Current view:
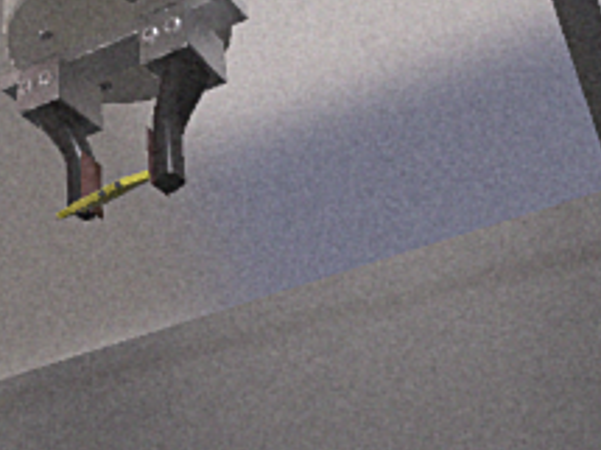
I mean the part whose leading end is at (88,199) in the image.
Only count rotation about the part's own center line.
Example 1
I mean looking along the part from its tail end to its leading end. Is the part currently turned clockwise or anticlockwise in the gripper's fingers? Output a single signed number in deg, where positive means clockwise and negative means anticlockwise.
+8
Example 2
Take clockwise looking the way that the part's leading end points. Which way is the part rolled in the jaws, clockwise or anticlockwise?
Clockwise
